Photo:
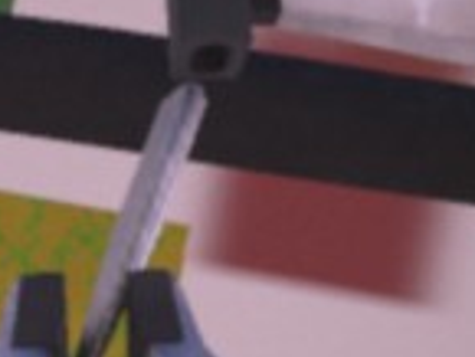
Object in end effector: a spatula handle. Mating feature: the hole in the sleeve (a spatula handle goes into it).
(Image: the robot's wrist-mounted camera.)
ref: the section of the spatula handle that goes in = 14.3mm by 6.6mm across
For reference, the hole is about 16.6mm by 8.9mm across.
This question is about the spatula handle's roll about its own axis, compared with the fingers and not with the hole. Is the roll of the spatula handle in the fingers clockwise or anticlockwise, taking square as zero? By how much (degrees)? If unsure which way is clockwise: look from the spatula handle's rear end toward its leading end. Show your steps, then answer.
Across its leading end, its midline runs from (181, 86) to (194, 95)
Square in the fingers, that would run from (179, 88) to (195, 93)
So it's rolled about 29° clockwise
Answer: clockwise, 29°
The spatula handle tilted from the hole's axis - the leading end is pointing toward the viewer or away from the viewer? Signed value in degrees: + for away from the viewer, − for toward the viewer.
16
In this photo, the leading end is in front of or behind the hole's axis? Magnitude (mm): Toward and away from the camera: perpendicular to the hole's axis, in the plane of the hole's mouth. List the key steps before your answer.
Leading end at (187, 90), hole at (210, 59)
Gap along the axis ≈ 1.0 mm
Pushed straight in, it lands at (187, 86)
Its miss has a component of 25.3 px away from the viewer
Scale that way ≈ 1.62 px/mm
Offset = 25.3 / 1.62 = 15.6 mm
Answer: behind, 15.6 mm
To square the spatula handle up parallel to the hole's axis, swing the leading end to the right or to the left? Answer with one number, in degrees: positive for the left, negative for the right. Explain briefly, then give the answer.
Leading end at (187, 90)
50 mm back along its center line: (118, 277)
If it were straight, that would be at (200, 300)
The difference has a component of 77.2 px to the left
At about 4.57 px/mm, that's 77.2 / 4.57 = 16.9 mm
Its rear end leans asin(16.9 / 50) = 20° that way, so its leading end points to the right
Answer: 20
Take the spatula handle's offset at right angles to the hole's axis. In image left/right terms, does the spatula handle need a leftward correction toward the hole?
No
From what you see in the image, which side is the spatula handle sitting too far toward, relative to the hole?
The left
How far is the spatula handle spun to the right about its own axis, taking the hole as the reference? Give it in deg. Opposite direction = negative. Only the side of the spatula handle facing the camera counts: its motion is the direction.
27
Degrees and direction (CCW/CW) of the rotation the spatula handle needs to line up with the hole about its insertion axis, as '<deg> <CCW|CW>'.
27 CCW
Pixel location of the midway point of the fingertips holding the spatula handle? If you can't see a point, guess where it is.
(96, 318)
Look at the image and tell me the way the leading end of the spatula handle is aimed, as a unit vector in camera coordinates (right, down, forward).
[0.34, -0.88, 0.33]
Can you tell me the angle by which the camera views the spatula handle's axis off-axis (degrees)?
57°
